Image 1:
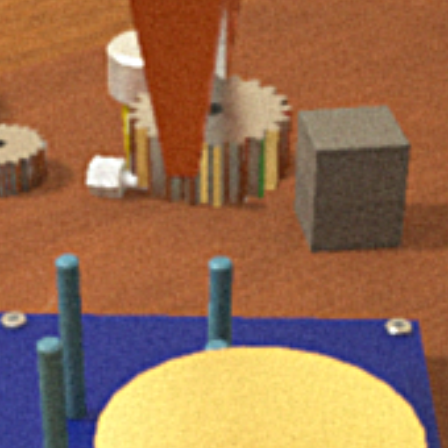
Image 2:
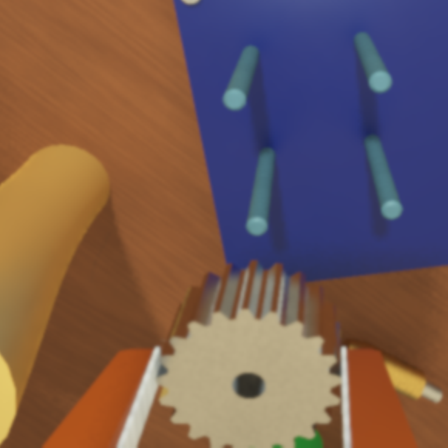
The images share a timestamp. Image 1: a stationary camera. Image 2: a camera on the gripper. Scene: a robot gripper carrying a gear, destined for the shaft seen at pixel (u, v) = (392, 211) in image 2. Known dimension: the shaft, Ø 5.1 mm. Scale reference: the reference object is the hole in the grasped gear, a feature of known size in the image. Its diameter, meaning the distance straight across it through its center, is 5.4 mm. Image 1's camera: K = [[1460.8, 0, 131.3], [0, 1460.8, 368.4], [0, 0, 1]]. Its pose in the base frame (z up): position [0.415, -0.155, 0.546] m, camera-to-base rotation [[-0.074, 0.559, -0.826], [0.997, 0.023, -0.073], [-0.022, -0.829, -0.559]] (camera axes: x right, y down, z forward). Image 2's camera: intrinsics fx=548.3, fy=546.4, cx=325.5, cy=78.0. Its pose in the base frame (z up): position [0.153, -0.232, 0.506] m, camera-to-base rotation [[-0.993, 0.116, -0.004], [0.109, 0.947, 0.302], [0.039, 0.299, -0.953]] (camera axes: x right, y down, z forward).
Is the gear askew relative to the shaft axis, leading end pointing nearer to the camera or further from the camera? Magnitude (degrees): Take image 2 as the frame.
0°
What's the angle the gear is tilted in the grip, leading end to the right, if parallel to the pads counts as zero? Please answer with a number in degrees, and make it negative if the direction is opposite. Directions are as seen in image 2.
0
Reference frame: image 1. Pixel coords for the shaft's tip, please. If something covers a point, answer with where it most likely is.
[221, 260]
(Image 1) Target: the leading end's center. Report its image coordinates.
[209, 167]
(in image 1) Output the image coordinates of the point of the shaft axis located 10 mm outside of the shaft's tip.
[221, 219]
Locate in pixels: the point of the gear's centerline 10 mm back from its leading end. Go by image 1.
[209, 118]
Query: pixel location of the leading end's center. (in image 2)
[257, 330]
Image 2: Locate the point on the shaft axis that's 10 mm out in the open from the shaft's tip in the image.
[399, 235]
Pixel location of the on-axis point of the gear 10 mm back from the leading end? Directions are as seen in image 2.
[250, 376]
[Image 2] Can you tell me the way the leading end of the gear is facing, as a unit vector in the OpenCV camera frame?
[0.00, -0.30, 0.95]
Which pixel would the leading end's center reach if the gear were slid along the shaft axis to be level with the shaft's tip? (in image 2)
[269, 218]
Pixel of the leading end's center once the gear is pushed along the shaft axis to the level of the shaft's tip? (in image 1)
[207, 335]
